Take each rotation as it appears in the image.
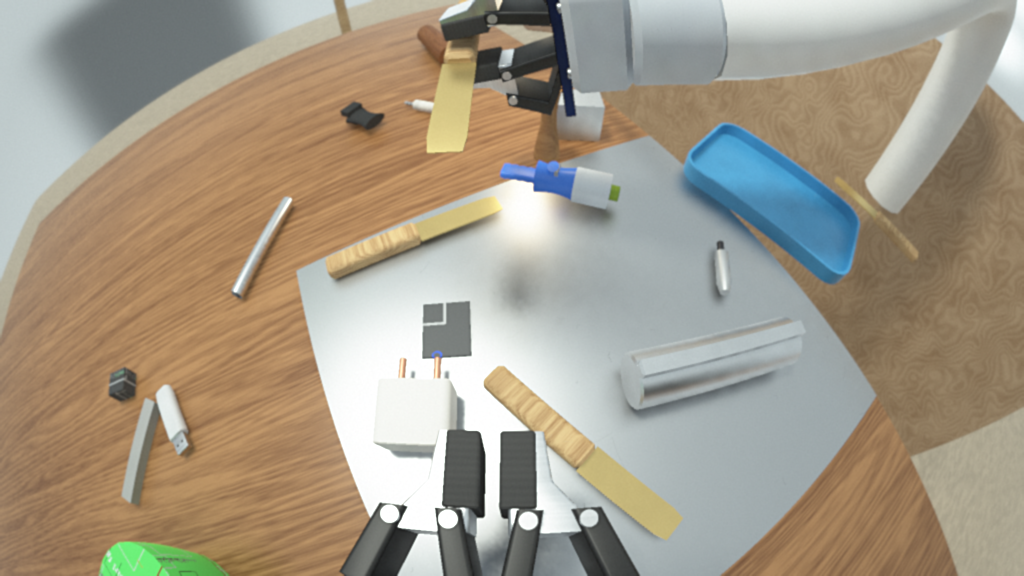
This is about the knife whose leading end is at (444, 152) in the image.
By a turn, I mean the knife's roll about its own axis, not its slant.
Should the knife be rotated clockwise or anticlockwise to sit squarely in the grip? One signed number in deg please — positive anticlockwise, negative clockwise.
11
